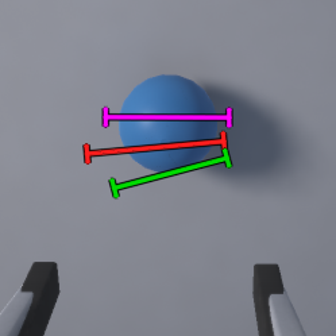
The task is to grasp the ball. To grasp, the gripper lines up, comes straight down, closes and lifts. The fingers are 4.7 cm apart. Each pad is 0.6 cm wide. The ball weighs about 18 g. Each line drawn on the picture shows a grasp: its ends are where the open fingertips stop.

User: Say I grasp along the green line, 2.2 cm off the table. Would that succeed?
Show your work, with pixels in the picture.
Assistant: Open fingertips: [114, 188] and [226, 158]
Way in: clear.
The fingers overlap it by 0.7 cm from their tips.
They meet a corner or a slope.
That's too steep for friction to hold.
Answer: No.
